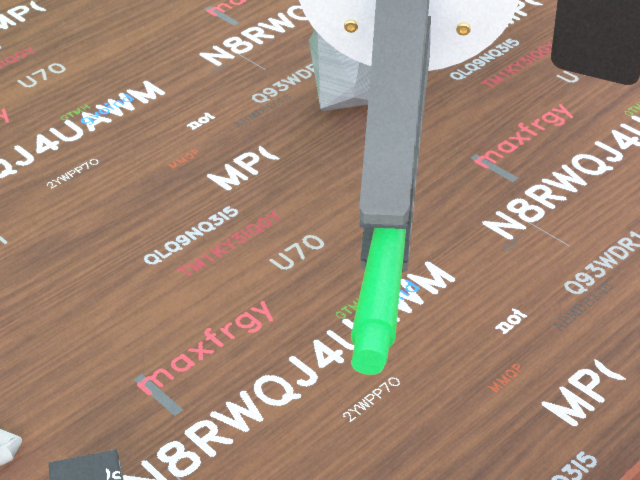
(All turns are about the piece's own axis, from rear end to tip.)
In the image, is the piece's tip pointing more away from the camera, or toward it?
toward
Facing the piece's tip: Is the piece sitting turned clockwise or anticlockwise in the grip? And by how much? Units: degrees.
14.0 degrees clockwise
